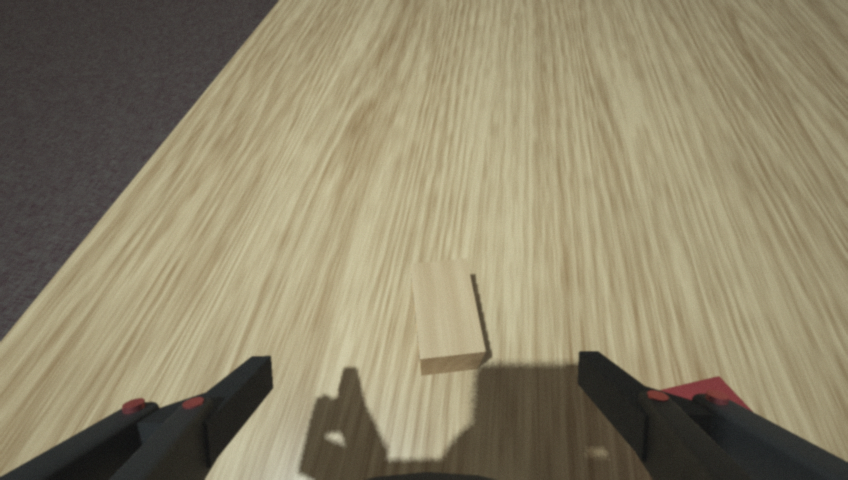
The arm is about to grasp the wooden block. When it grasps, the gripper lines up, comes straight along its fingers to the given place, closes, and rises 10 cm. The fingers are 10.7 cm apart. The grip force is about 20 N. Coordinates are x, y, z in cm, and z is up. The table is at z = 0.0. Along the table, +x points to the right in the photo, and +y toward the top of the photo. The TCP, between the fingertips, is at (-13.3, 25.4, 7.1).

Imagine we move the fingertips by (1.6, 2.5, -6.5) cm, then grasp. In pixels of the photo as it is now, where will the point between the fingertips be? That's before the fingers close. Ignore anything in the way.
(454, 351)

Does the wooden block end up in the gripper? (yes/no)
yes

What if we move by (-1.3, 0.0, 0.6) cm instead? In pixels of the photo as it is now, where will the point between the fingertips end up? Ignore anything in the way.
(387, 366)

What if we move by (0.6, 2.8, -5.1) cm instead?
(437, 338)
